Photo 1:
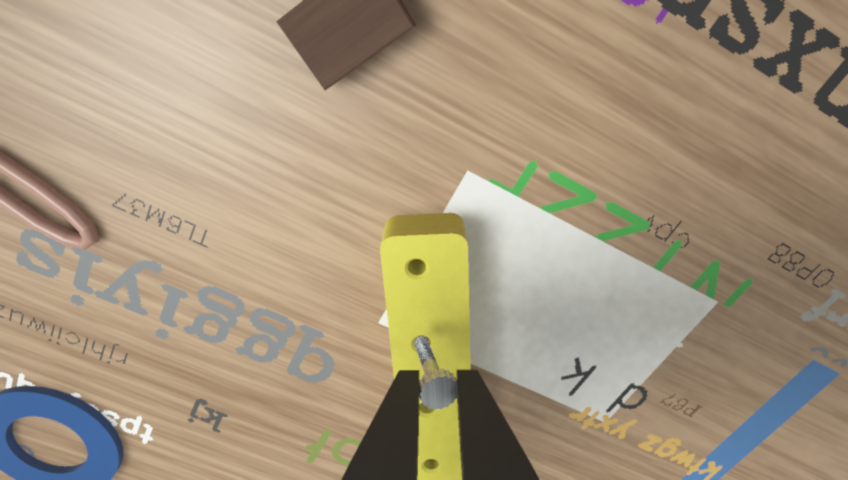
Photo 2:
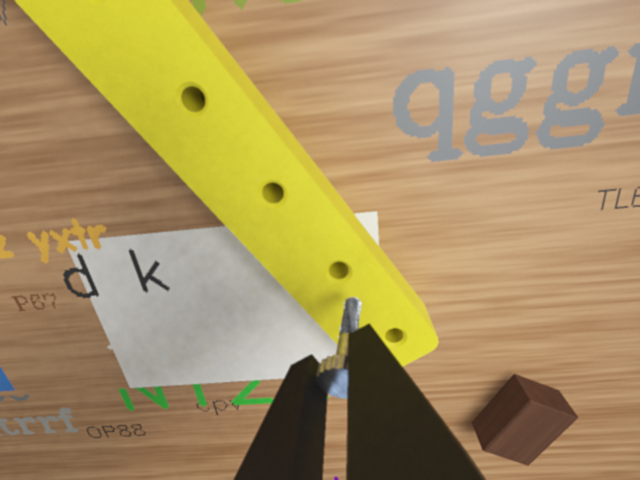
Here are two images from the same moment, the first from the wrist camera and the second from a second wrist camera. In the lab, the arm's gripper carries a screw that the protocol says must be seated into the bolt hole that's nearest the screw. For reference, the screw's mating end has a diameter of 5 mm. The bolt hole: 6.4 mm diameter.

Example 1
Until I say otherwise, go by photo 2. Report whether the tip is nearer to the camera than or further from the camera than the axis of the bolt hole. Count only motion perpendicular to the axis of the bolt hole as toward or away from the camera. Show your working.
Photo 2: tip at (353, 302), bolt hole at (338, 272)
Photo 1: tip at (421, 341), bolt hole at (422, 344)
Let g be the gap along the axis, d the offset away from photo 2's camera, and s the offset to the right in photo 2
s ≈ 3.7 mm
In photo 2 it looks 9.0 mm out along the axis: 0.5 g + 0.87 d - 0.03 s = 9.0
In photo 1 it looks -0.9 mm out along the axis: 0.61 g - 0.7 d - 0.38 s = -0.9
Solving: g = 7.7 mm, d = 6.0 mm
=> Further
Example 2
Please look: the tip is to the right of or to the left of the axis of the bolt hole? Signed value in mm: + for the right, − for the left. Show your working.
Tip at (353, 302), bolt hole at (338, 272)
Gap along the axis ≈ 7.9 mm
Pushed straight in, it lands at (351, 288)
Its miss has a component of 12.0 px to the right
Scale that way ≈ 3.2 px/mm
Offset = 12.0 / 3.2 = 3.8 mm
=> 3.8
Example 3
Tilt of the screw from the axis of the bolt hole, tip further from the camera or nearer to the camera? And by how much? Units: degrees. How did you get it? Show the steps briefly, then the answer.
If it were straight, the screw would be seen about 35° from end-on
It's seen about 45° from end-on
Its tail end leans 45 - 35 = 10° further from the camera, so its tip points nearer to the camera
=> Nearer, 10°
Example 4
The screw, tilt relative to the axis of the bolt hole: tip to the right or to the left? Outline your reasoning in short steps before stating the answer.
Tip at (353, 302)
20 mm back along its center line: (344, 358)
If it were straight, that would be at (357, 349)
The difference has a component of 13.0 px to the left
At about 4.02 px/mm, that's 13.0 / 4.02 = 3.2 mm
Its tail end leans asin(3.2 / 20) = 9° that way, so its tip points to the right
=> Right
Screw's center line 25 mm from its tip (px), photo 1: (438, 388)
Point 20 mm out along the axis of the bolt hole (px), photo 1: (421, 382)
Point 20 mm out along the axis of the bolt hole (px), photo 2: (340, 310)
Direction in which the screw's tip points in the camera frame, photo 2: [0.18, -0.56, 0.81]
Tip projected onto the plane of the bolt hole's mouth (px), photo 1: (421, 328)
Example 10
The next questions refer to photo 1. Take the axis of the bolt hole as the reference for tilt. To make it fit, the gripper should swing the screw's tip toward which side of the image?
Right
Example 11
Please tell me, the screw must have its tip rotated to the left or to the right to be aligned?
To the right.
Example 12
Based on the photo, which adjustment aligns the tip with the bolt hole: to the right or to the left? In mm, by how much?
Right, 0.4 mm
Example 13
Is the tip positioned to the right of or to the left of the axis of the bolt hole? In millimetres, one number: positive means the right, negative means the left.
-0.4
